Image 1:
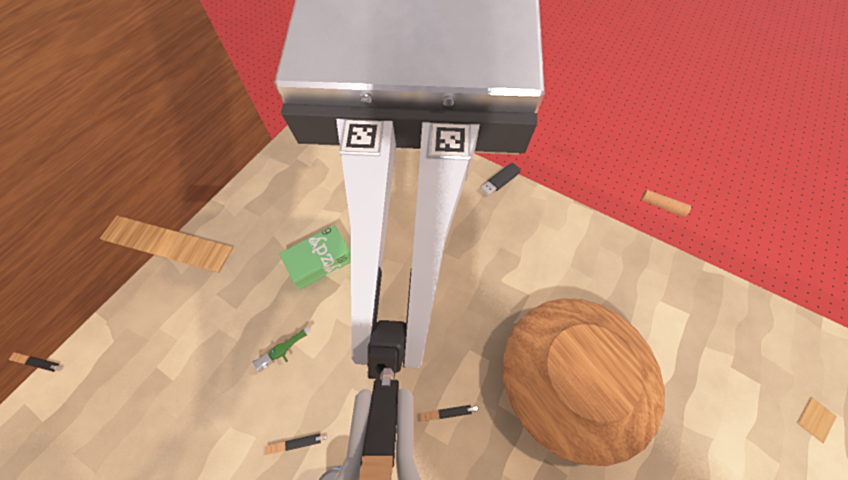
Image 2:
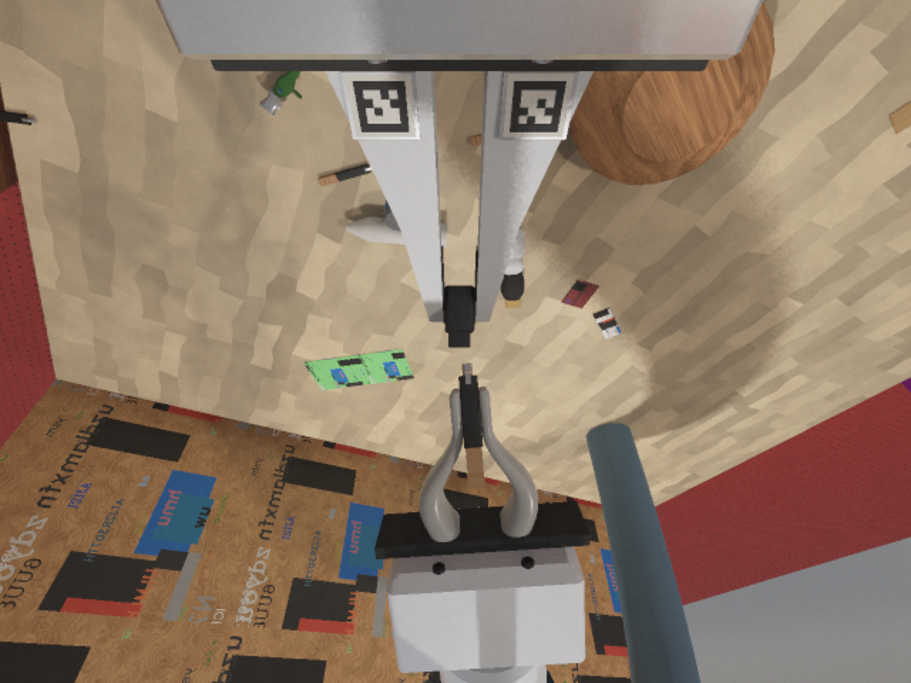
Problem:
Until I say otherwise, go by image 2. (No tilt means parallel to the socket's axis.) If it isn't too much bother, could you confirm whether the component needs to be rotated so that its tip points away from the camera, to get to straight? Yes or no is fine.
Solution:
Yes
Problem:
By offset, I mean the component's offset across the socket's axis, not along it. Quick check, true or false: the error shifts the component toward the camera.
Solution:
True
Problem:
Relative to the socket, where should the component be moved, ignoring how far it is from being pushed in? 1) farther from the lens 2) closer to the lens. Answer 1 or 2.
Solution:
1
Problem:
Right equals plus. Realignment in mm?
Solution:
-3 mm
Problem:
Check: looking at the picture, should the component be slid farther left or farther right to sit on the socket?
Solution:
Farther left
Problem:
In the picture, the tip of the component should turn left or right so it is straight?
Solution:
right
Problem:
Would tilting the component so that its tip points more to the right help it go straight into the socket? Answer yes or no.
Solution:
yes
